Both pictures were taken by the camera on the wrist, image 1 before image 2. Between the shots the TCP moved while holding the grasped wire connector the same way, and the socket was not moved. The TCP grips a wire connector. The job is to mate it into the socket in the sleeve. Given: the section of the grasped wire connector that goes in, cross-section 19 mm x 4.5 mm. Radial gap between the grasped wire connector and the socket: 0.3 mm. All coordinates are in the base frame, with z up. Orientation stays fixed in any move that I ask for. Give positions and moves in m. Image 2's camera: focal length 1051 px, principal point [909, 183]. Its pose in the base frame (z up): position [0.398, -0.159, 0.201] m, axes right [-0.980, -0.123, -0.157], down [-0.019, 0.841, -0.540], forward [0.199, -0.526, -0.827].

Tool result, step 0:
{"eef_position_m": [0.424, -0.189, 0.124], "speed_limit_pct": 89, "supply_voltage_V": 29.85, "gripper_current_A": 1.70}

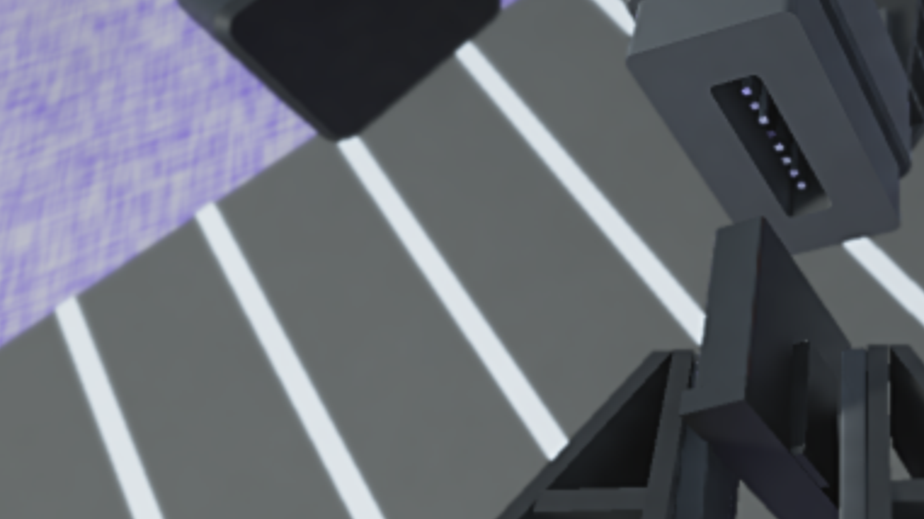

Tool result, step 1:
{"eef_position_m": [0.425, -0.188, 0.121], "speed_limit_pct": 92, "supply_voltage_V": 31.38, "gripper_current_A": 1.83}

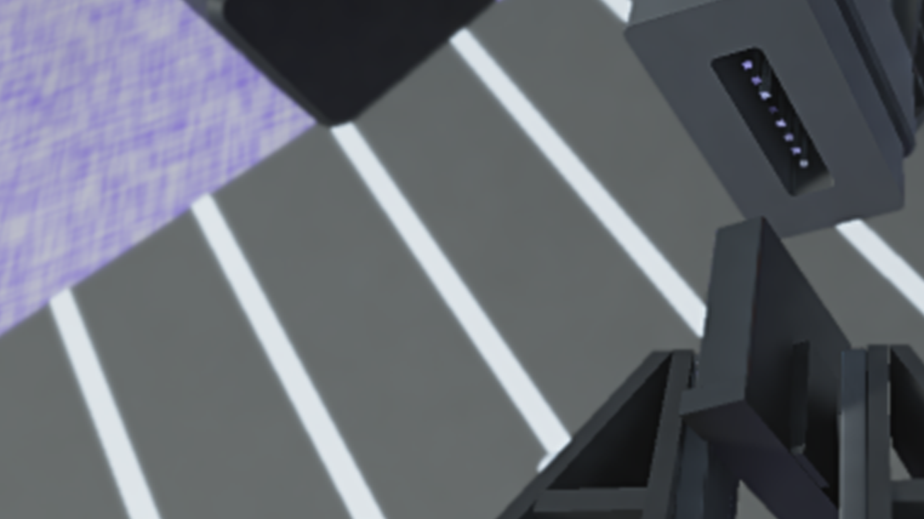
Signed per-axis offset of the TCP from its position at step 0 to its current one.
[0.001, 0.001, -0.003]

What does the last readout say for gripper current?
1.83 A
